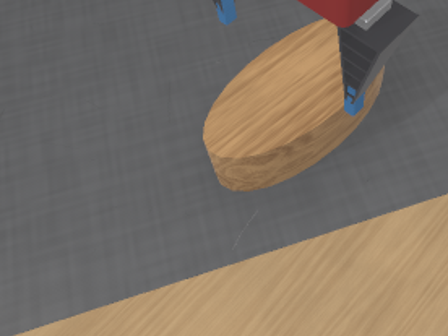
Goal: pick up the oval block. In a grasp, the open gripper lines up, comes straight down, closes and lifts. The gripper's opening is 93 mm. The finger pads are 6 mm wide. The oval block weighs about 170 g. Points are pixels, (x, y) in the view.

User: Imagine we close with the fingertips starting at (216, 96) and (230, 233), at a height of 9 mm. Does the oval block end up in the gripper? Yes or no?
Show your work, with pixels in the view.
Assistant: Way in: clear.
The fingers overlap it by 33 mm from their tips.
They meet a corner or a slope.
That's too steep for friction to hold.
Answer: No
